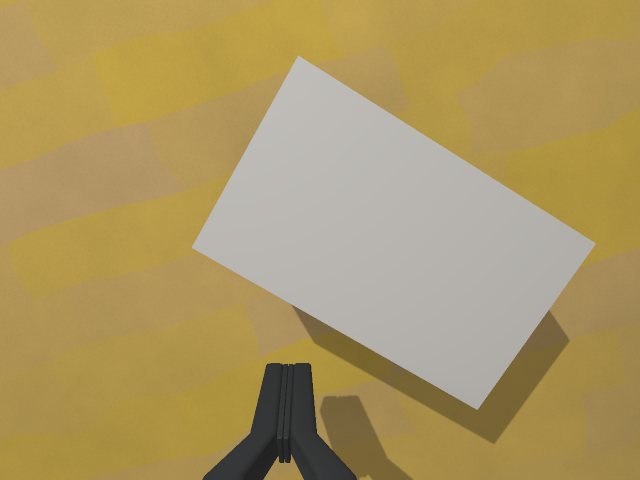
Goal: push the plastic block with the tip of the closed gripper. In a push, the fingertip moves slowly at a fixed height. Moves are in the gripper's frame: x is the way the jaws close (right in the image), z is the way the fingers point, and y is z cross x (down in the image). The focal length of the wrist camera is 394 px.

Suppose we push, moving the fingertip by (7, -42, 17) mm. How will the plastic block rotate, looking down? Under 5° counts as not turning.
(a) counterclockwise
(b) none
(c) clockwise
c

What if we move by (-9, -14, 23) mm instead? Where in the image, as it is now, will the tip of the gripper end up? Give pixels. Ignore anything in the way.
(268, 299)
